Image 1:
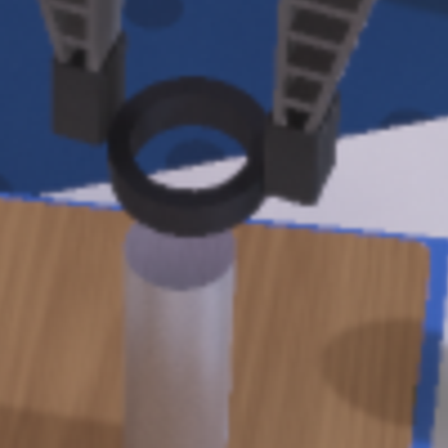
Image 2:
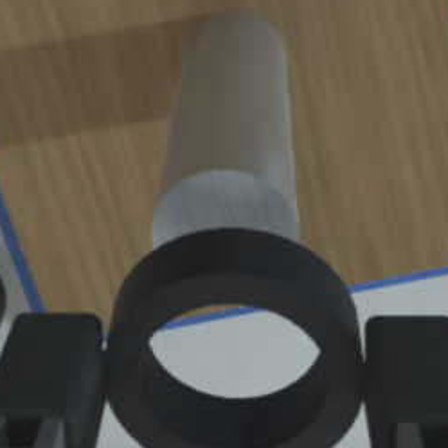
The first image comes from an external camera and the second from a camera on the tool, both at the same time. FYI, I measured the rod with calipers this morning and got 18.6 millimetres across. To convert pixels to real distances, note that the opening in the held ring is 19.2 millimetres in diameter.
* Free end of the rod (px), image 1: [180, 247]
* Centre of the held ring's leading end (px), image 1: [191, 172]
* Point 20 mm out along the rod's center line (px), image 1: [182, 165]
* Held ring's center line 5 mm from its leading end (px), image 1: [191, 152]
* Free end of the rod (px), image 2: [224, 236]
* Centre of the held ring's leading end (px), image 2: [234, 329]
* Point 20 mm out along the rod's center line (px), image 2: [218, 333]
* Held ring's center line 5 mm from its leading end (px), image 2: [233, 361]
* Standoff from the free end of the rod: 19.0 mm
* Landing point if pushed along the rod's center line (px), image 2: [237, 236]
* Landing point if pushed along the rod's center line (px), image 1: [189, 250]
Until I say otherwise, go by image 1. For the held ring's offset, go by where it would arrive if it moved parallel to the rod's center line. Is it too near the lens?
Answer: Yes
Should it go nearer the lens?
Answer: No
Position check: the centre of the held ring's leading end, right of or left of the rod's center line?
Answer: Right
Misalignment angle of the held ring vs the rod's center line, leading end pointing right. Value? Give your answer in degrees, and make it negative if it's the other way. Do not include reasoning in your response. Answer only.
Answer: +2
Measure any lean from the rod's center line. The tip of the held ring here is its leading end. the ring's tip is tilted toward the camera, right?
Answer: no
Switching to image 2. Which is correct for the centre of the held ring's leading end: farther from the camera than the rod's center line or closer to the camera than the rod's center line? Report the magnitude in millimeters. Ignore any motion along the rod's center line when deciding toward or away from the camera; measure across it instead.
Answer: 0.0 mm
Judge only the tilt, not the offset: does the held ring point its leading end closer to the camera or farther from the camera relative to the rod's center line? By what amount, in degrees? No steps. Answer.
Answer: Closer, 4°
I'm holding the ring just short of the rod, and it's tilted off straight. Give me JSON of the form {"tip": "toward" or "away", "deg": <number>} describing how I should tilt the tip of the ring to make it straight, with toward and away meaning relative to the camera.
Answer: {"tip": "away", "deg": 4}
